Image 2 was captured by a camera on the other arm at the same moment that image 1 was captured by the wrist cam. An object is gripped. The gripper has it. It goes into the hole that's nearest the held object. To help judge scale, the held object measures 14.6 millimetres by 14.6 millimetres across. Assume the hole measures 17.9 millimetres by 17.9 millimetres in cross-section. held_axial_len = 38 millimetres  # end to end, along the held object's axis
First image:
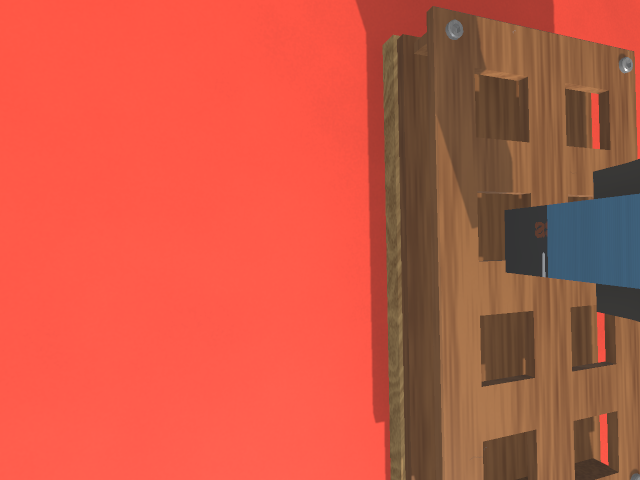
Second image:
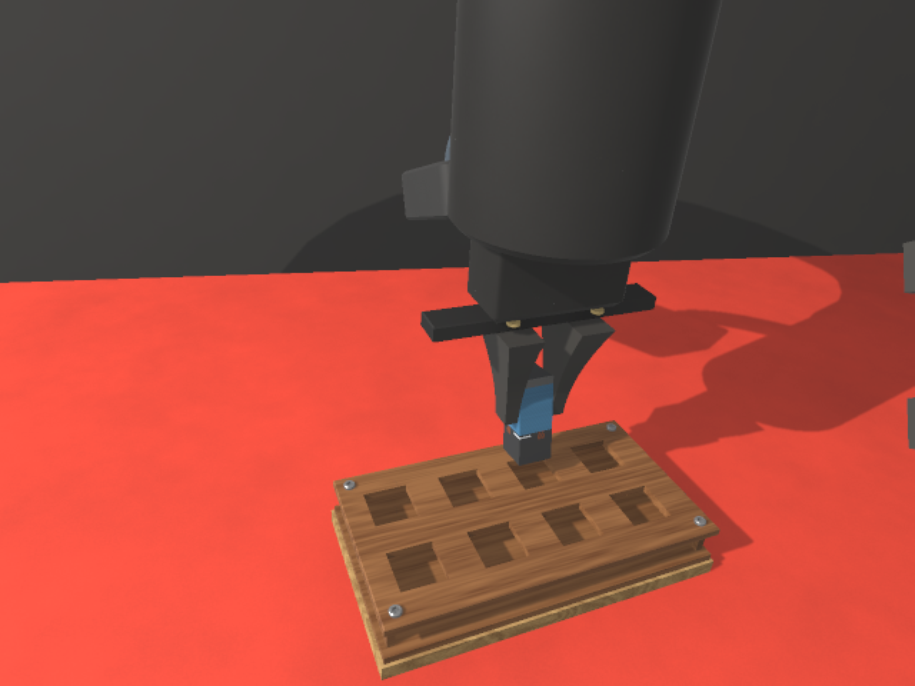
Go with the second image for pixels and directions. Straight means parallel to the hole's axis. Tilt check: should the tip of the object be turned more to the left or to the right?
left
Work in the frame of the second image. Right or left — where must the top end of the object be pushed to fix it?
It must be pushed to the right.
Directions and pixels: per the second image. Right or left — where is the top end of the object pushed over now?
It is pushed over to the left.
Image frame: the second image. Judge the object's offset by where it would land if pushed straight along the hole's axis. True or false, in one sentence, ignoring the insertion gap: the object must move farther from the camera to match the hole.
True, it must move farther from the camera.
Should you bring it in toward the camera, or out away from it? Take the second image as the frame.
Out away from it
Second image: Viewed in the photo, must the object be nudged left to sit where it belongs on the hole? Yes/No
No
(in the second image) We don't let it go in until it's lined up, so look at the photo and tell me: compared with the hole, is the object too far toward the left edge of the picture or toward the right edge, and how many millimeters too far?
Toward the left edge, 4.1 mm
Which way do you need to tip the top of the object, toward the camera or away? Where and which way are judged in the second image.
toward
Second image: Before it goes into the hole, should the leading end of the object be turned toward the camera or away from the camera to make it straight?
away
